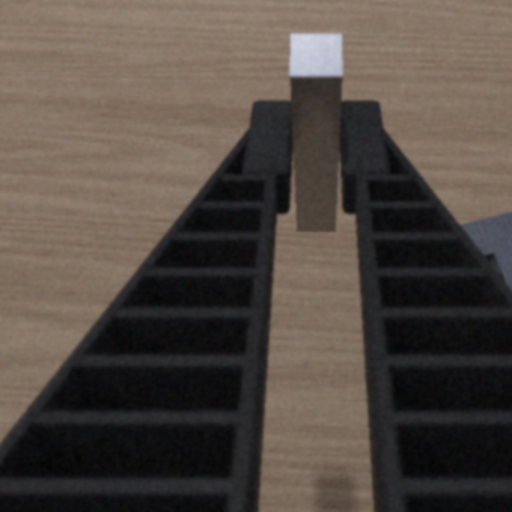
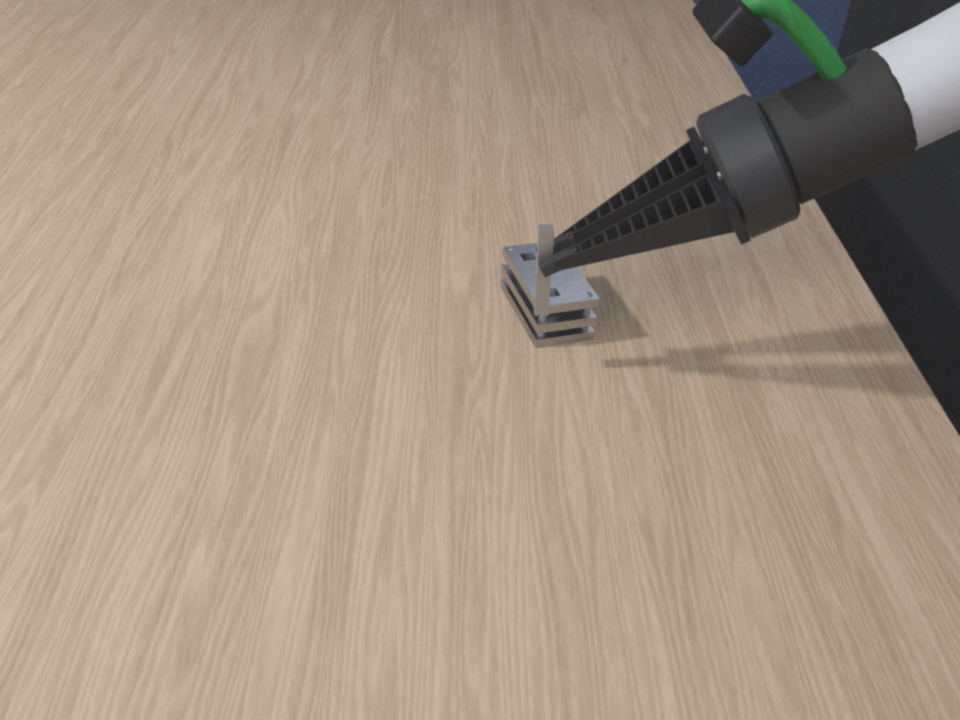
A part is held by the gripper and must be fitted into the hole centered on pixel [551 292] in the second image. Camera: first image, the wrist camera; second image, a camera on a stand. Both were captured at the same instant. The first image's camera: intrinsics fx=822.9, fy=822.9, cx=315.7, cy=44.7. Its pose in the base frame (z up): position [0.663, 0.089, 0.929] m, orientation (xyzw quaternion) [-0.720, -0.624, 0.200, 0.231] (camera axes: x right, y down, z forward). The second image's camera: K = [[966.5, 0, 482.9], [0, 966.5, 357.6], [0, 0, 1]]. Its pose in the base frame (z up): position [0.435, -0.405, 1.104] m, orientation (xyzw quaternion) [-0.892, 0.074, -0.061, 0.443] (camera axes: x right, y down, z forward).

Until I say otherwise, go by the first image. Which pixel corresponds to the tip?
(316, 213)
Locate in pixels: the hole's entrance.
(481, 277)
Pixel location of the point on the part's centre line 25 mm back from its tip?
(316, 160)
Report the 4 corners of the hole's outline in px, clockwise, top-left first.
(454, 262), (494, 252), (510, 293), (469, 304)
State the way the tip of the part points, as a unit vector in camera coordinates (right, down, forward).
[0.00, 0.61, 0.80]
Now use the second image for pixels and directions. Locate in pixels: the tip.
(541, 311)
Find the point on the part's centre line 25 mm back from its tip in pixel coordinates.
(543, 279)
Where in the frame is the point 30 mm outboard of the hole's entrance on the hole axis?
(555, 255)
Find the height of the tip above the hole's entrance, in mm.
10.5
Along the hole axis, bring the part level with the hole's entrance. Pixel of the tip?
(539, 324)
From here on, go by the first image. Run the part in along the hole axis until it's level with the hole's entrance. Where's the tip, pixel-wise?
(316, 231)
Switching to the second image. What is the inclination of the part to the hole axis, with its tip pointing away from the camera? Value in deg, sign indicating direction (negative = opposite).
0
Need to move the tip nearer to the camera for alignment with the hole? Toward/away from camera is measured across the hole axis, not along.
no
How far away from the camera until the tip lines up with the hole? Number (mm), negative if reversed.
40.3
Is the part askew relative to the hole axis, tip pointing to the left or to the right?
right
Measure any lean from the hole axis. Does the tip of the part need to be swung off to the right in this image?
No.
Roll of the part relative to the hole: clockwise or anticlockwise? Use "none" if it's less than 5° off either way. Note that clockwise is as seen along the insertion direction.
clockwise
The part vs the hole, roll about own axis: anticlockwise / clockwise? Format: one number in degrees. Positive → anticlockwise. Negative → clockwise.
-14
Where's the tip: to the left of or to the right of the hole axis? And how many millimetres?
5.6 mm left
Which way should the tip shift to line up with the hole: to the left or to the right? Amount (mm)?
5.6 mm right
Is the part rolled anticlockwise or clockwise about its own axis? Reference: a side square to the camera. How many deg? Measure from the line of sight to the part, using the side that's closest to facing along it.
Unclear from this view: somewhere between 1° anticlockwise and 34° anticlockwise. I'd look again from closer, or from another side.
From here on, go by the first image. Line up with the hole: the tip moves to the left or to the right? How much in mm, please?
40.7 mm right
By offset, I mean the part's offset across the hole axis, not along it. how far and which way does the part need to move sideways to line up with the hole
40.7 mm right
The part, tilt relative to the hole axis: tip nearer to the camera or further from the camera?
nearer
